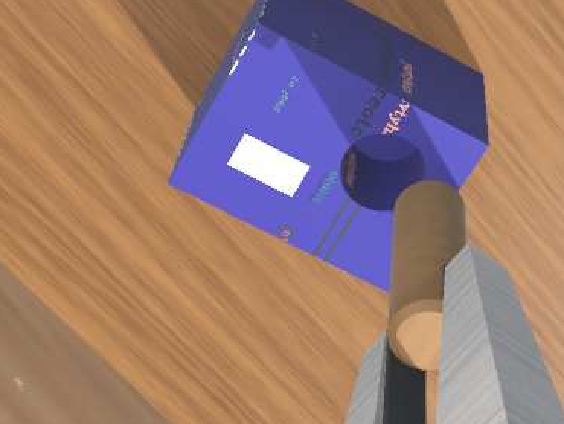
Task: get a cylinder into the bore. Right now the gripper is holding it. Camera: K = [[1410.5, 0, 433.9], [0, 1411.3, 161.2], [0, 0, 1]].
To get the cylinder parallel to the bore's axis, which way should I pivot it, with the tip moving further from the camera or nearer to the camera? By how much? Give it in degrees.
0°
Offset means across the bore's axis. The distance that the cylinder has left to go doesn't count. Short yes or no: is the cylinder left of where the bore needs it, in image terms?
No
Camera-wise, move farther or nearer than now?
Nearer
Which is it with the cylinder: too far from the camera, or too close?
Too far from the camera, 6.2 mm.
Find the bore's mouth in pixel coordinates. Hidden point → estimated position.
[383, 173]
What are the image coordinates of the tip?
[430, 209]
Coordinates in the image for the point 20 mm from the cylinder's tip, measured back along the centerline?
[429, 271]
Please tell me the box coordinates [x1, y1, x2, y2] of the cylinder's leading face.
[401, 183, 458, 233]
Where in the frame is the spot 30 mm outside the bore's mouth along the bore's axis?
[376, 268]
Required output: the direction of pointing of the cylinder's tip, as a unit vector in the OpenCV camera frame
[0.00, -0.45, 0.89]
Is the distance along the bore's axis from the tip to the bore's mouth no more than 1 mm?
yes
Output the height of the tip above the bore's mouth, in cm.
0.02
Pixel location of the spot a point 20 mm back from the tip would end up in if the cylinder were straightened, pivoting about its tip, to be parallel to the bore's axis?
[429, 271]
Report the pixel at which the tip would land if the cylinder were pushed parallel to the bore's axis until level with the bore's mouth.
[430, 208]
